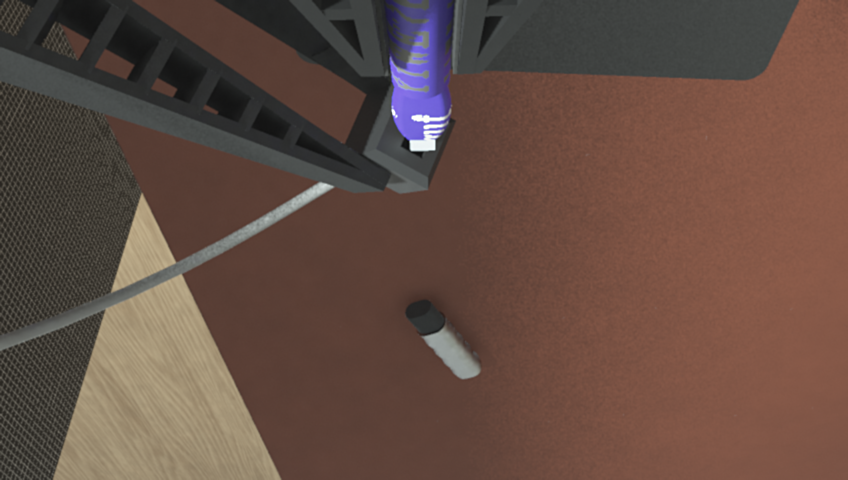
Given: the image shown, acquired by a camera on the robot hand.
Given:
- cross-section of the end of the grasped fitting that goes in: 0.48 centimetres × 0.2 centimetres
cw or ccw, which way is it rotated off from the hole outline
ccw
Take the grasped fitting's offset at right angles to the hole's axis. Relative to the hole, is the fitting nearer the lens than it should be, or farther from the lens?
Farther
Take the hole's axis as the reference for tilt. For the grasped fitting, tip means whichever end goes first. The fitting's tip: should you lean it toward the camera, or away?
toward
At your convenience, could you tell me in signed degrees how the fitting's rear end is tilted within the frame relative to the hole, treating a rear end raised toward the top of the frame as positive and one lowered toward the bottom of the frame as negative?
+19°
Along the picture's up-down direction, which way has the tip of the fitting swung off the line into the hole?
Downward
